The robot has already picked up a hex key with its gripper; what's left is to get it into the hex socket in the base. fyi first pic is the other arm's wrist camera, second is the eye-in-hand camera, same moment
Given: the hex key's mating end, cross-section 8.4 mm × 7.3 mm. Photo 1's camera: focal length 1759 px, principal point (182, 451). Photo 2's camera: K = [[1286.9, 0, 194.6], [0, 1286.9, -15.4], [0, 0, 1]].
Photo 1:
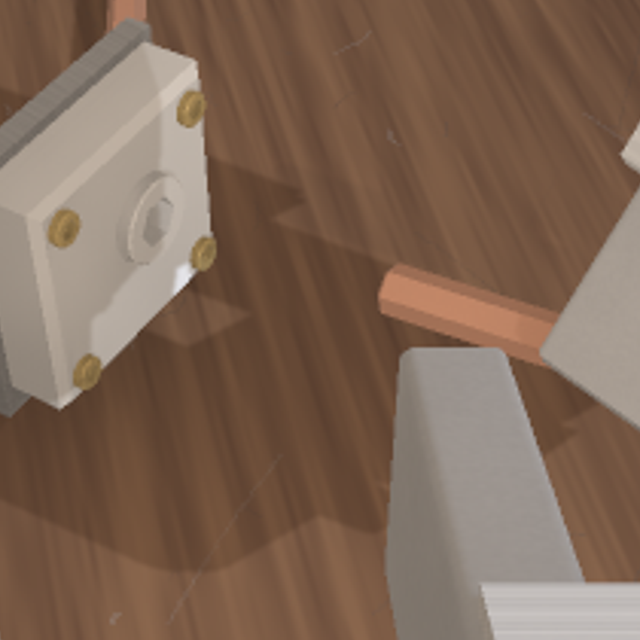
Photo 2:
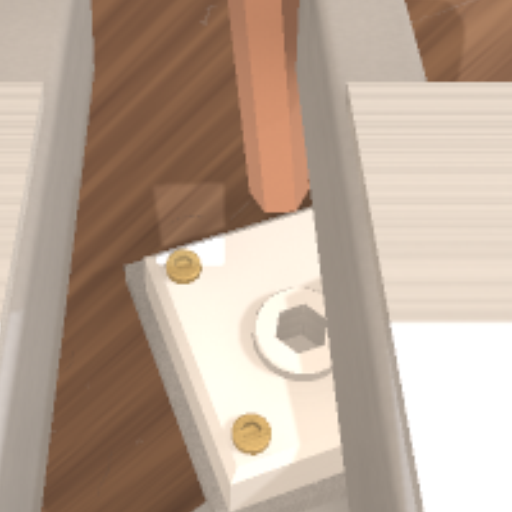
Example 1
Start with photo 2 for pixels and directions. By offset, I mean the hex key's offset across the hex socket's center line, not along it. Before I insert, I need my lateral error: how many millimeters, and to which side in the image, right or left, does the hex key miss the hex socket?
5.3 mm, left

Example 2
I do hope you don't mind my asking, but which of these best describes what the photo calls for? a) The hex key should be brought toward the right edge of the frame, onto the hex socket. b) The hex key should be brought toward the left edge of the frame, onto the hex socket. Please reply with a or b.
a

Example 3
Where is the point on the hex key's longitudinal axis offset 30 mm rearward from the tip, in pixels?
(268, 56)

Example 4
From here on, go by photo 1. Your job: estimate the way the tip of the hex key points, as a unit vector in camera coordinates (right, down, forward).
[-0.87, -0.33, 0.37]

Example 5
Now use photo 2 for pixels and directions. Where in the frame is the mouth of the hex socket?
(301, 328)

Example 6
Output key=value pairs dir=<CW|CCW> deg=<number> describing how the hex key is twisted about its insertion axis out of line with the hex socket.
dir=CW deg=20

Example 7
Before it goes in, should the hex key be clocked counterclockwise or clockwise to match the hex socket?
counterclockwise

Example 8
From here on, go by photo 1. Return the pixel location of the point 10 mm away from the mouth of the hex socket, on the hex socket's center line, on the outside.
(207, 242)

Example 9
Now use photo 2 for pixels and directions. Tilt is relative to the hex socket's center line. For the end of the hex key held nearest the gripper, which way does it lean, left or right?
left

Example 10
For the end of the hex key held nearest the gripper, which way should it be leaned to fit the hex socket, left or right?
right

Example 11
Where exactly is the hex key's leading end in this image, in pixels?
(279, 192)

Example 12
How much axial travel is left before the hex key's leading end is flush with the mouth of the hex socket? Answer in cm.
4.07 cm

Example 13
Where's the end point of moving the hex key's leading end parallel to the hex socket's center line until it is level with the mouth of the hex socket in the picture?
(267, 337)

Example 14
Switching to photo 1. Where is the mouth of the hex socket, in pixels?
(158, 221)

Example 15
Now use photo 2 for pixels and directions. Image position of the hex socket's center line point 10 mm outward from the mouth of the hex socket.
(305, 296)

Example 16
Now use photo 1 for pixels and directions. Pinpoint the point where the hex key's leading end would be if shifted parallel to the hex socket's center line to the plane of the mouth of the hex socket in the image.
(178, 203)

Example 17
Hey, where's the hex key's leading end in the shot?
(387, 287)

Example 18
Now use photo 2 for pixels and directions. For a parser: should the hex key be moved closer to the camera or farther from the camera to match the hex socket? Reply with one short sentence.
It should be moved farther from the camera.

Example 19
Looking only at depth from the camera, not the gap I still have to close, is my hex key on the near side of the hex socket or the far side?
It's on the near side.

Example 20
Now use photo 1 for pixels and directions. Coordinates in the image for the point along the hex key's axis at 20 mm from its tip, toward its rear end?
(504, 325)

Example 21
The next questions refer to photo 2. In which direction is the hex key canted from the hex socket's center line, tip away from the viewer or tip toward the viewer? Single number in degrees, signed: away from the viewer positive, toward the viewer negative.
2

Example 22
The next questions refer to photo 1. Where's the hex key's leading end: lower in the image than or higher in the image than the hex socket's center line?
higher

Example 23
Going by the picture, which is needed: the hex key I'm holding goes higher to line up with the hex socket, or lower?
lower
